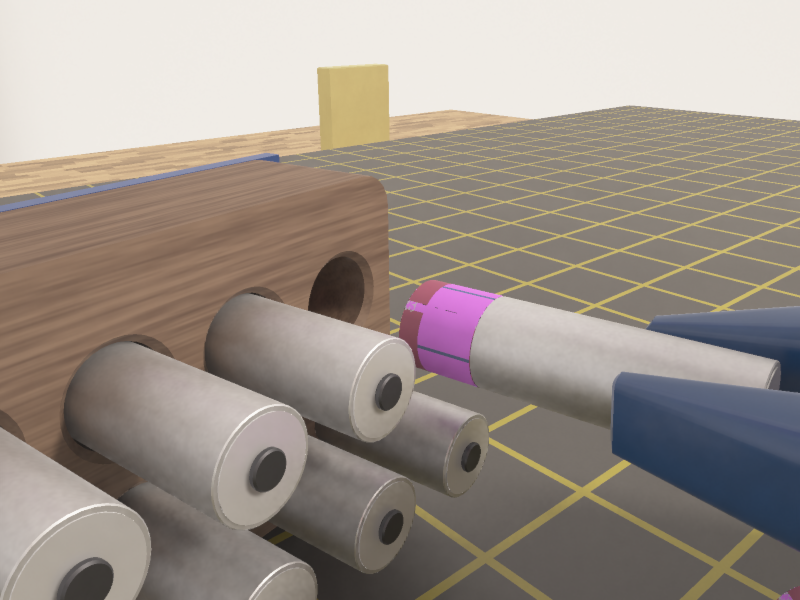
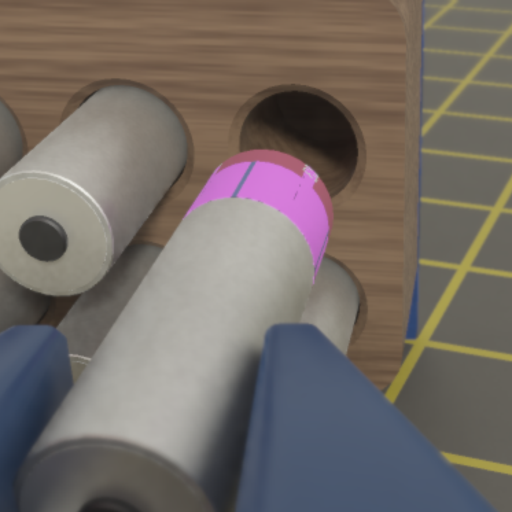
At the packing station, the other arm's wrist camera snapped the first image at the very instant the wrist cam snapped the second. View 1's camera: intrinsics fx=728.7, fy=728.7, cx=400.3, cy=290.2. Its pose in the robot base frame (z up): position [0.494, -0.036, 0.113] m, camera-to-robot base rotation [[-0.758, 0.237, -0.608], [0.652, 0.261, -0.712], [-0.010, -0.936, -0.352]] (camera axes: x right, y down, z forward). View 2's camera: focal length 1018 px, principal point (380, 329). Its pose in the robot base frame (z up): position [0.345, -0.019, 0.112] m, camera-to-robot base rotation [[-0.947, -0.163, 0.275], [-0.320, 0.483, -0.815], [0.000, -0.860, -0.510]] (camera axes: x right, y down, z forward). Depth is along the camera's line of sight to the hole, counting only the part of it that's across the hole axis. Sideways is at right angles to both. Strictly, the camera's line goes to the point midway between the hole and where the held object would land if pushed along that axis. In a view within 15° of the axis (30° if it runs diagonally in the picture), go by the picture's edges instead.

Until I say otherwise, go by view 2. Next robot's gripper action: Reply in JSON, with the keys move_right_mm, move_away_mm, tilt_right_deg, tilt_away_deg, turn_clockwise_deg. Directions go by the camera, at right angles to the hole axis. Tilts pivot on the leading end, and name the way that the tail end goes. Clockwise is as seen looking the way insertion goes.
{"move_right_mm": 0.0, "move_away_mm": -0.1, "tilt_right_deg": 0, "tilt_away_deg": 0, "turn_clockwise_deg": 0}
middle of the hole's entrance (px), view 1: (342, 300)
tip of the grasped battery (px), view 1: (424, 323)
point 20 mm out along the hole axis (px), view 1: (415, 320)
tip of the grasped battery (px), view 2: (268, 210)
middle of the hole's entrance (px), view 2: (296, 153)
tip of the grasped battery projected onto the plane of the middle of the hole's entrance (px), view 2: (296, 153)
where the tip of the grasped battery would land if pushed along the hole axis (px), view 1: (342, 300)
